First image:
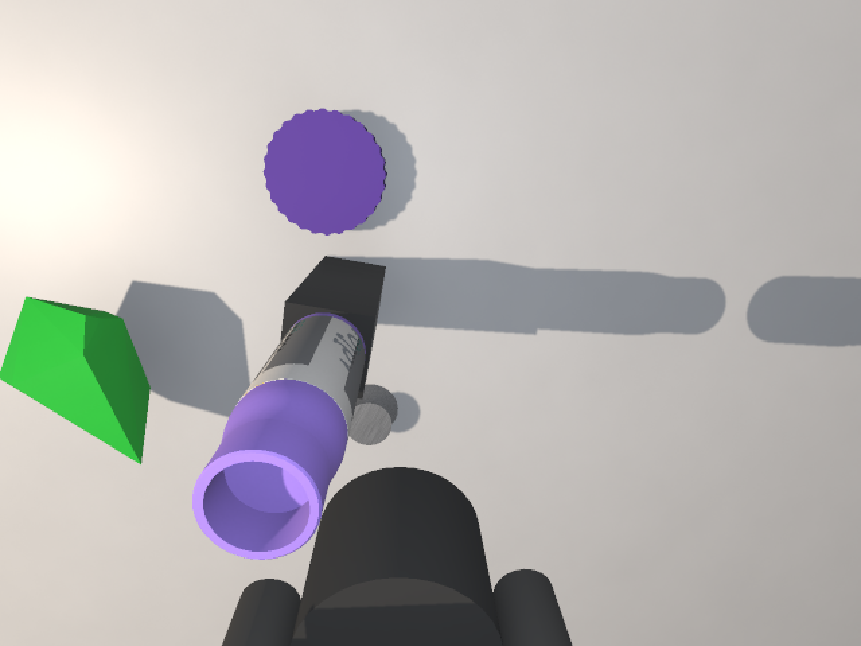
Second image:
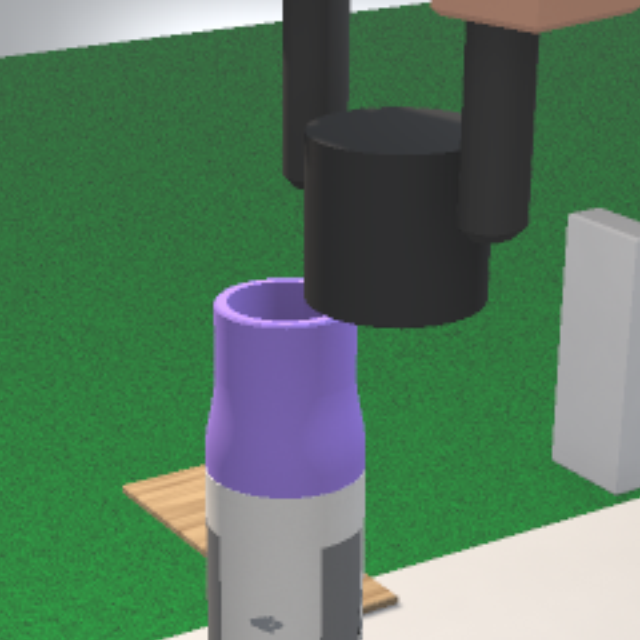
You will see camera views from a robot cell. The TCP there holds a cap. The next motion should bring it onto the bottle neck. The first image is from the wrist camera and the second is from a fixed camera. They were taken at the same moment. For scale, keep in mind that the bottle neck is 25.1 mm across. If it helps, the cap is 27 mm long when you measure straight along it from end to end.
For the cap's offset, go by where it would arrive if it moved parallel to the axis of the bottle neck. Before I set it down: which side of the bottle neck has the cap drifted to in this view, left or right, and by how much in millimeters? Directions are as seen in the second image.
Right, 18 millimeters
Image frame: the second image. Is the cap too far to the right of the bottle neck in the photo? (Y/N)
Y
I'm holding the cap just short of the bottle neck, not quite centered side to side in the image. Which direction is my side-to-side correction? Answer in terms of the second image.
Leftward.
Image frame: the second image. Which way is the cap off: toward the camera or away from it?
Toward the camera, 21 mm.
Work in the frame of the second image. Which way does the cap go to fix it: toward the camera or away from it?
Away from the camera, 21 mm.
